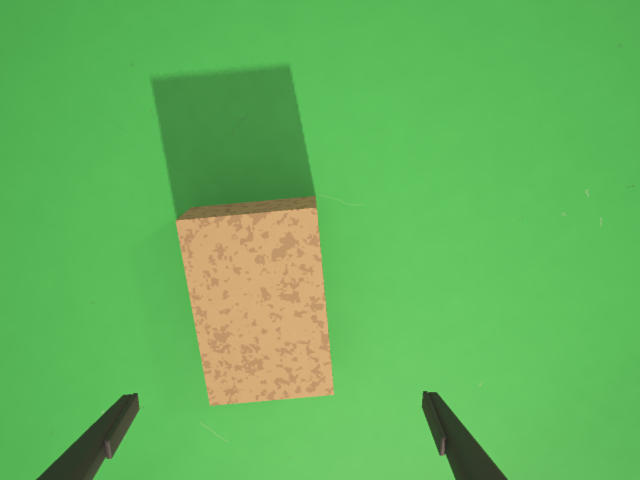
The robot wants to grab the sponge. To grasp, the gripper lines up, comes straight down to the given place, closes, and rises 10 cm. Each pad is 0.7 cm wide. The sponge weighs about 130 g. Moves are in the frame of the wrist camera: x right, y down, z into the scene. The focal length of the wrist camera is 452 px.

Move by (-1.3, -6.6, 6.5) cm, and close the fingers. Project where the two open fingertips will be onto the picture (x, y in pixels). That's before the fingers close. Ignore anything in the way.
(166, 214) and (364, 214)

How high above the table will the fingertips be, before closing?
0.9 cm

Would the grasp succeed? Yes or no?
Yes

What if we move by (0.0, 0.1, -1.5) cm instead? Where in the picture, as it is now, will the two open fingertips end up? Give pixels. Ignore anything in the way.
(119, 420) and (432, 418)

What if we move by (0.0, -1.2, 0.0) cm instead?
(139, 364) and (422, 362)

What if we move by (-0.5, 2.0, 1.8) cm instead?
(145, 437) and (399, 435)

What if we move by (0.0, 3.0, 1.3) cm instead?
(153, 471) and (413, 468)
